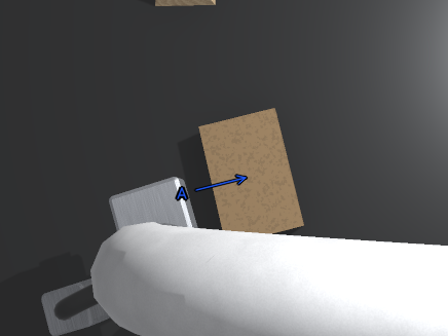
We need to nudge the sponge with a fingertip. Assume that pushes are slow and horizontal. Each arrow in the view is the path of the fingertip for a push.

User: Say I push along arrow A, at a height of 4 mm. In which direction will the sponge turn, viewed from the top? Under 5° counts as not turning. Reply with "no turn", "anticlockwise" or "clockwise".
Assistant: no turn

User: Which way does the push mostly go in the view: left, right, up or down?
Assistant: right

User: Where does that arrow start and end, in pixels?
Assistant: From [196, 190] to [245, 177]
